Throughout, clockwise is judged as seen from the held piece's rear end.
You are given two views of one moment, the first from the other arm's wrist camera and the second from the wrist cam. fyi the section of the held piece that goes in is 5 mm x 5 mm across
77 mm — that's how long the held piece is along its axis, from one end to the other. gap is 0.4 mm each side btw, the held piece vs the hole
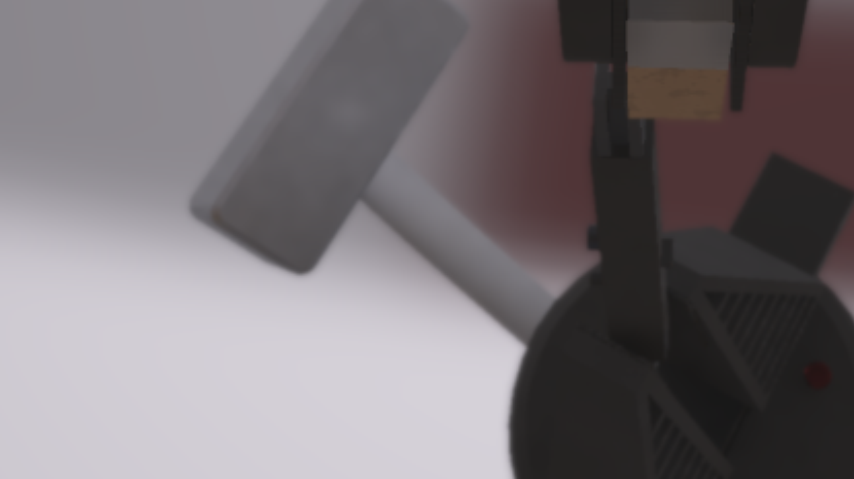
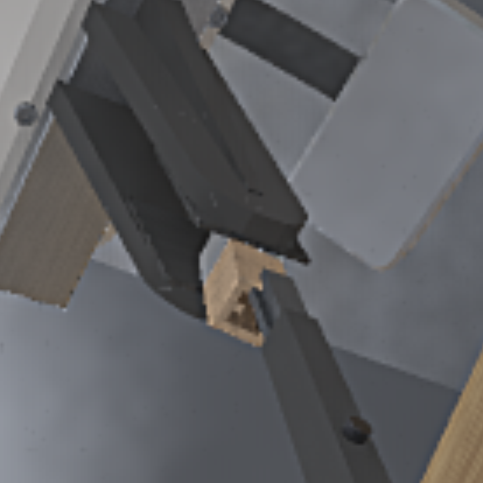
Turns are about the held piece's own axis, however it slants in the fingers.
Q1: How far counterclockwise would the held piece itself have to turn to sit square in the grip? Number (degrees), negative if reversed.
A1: 27
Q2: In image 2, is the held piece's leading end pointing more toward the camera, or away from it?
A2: Away
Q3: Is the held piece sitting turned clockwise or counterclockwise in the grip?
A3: Clockwise
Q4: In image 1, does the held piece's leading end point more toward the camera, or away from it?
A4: Toward
